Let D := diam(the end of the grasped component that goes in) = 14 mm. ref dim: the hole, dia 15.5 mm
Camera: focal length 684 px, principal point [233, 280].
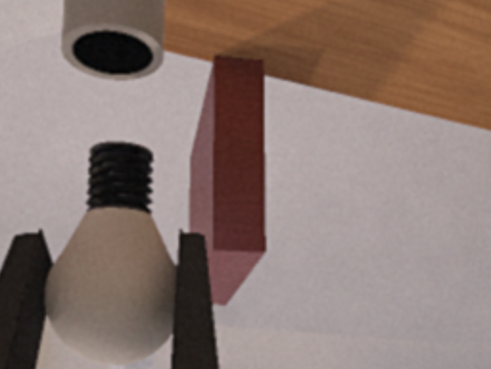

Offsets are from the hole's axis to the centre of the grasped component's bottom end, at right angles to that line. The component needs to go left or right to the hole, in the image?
Left

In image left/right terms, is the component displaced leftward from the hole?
No

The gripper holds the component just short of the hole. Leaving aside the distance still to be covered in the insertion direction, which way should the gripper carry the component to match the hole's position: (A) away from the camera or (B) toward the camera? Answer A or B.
B

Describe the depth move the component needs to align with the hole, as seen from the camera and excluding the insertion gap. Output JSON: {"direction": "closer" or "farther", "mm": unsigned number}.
{"direction": "closer", "mm": 16}

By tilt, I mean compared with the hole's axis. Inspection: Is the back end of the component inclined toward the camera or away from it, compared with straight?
The back end is inclined 5° away from the camera.
